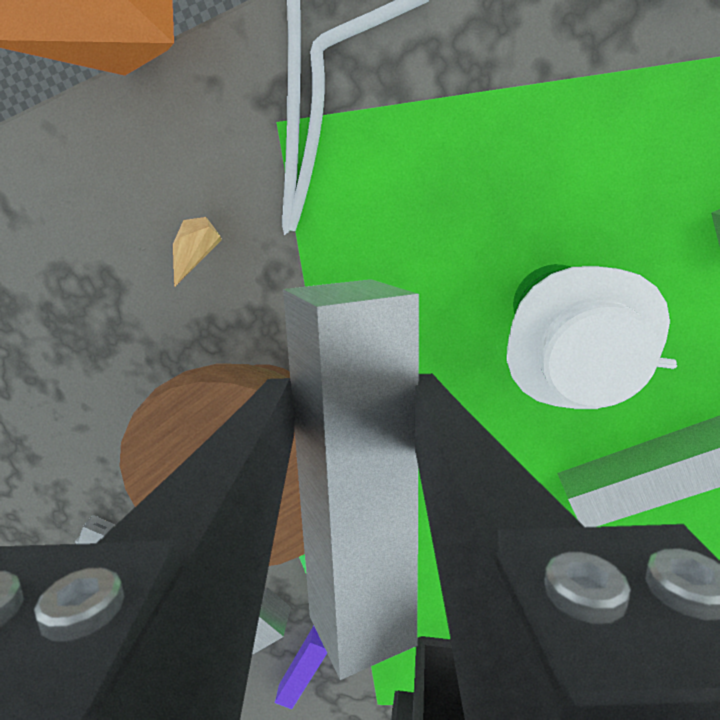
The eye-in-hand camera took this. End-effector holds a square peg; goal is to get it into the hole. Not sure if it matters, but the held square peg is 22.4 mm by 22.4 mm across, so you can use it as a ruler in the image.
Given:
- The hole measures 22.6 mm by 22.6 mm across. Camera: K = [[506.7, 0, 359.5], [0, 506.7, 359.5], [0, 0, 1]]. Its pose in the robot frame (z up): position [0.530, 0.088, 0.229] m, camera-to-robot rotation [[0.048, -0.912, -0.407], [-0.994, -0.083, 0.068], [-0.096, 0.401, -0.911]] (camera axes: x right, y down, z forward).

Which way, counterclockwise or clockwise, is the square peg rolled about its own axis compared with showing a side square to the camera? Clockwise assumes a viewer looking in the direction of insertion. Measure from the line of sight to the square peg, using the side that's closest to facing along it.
counterclockwise
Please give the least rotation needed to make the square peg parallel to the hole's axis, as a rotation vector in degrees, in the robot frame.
[0, 3, -2]
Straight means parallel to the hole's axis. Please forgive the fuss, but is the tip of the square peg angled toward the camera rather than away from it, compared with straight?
No
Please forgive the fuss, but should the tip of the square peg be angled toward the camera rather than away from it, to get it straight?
Yes
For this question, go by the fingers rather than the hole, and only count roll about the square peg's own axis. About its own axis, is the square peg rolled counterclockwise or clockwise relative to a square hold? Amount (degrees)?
25° counterclockwise
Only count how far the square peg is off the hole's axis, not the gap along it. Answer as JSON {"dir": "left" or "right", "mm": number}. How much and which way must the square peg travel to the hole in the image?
{"dir": "right", "mm": 28.8}
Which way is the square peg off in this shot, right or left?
It's off to the left.
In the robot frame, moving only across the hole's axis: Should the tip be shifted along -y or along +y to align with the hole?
-y
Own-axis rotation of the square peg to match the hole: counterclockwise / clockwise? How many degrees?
33° clockwise
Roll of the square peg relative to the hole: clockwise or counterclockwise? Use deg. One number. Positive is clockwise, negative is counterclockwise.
-33
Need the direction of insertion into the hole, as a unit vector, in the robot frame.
[-0.99, -0.06, 0.14]
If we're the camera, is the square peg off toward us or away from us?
away from us
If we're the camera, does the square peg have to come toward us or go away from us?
toward us
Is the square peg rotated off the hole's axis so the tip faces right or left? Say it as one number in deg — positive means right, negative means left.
2
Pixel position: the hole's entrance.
[468, 682]
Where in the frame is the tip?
[361, 630]
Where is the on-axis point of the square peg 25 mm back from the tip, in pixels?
[358, 555]
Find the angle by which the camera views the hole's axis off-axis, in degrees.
43
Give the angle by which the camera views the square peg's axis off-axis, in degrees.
44
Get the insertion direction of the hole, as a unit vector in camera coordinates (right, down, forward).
[0.00, 0.96, 0.27]
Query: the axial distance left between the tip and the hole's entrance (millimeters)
5.6
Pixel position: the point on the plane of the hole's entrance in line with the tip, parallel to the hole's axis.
[361, 646]
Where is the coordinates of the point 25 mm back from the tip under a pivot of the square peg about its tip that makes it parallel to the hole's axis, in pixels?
[361, 553]
